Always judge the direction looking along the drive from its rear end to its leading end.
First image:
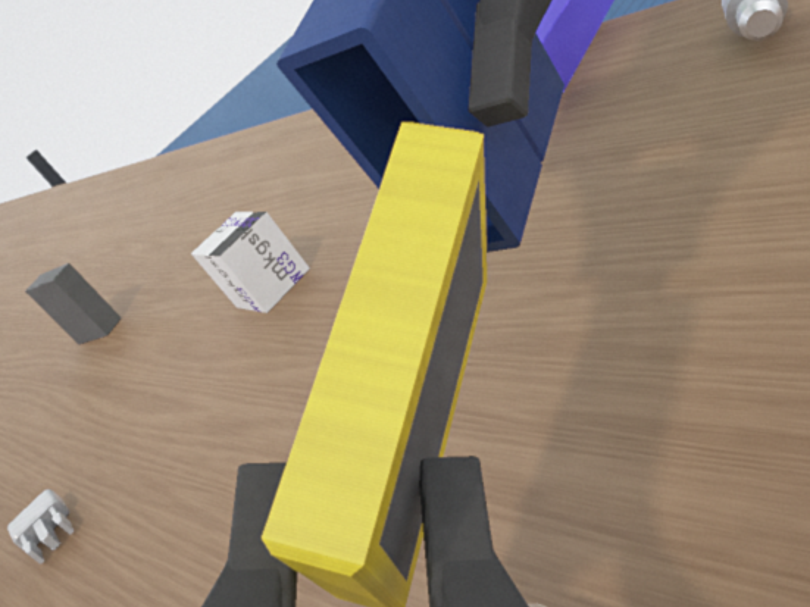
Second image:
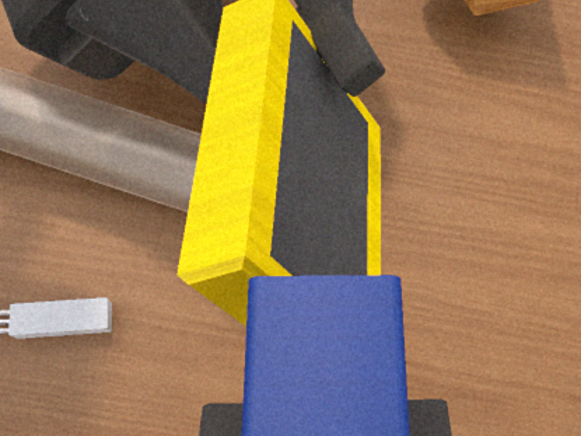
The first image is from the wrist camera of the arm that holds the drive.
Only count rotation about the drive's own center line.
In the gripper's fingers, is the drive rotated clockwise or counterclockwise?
Counterclockwise
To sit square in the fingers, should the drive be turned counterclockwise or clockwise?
Clockwise
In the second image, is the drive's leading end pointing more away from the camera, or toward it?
Toward
